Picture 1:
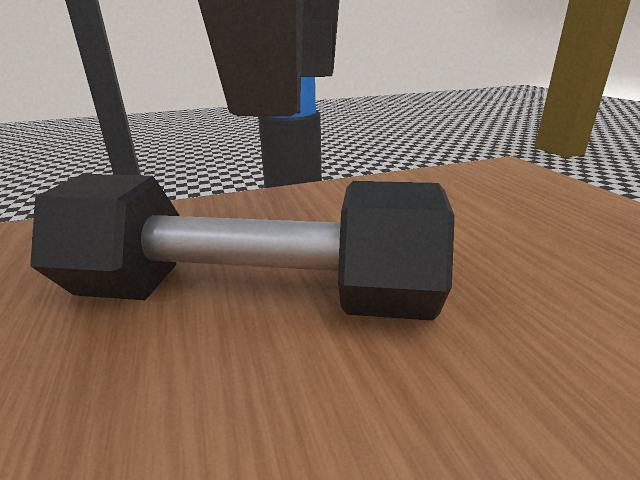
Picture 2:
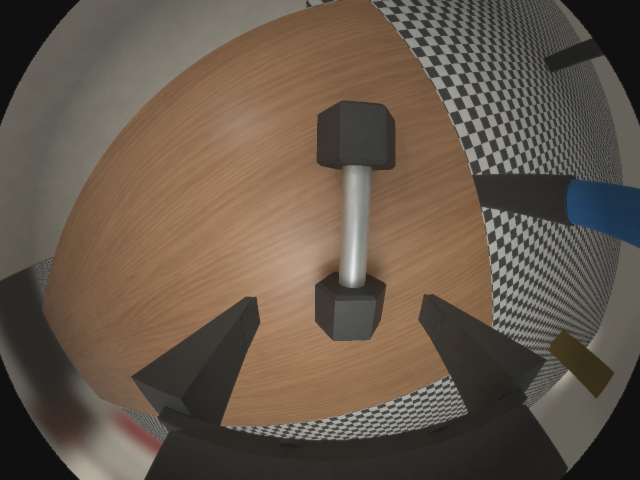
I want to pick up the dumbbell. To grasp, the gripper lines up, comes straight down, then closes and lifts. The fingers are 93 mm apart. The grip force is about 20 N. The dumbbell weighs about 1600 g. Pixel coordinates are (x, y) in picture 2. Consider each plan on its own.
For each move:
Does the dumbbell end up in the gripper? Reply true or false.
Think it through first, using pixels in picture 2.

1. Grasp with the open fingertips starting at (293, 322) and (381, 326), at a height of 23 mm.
Way in: clear.
The fingers overlap it by 34 mm from their tips.
They meet a corner or a slope.
That's too steep for friction to hold.
Answer: false

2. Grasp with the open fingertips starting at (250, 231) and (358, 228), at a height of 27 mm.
Way in: a finger hits the dumbbell at (361, 220).
Answer: false
